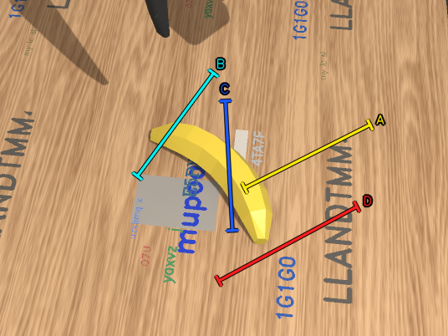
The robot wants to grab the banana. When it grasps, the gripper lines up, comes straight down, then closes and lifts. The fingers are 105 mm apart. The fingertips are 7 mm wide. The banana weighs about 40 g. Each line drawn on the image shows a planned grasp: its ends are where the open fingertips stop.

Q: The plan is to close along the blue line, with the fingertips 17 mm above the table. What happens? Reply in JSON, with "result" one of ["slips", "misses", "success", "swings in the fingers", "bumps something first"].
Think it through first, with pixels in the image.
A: Open fingertips: (225, 100) and (232, 230)
Way in: clear.
The fingers overlap it by 6 mm from their tips.
They meet a corner or a slope.
That's too steep for friction to hold.
Answer: {"result": "slips"}
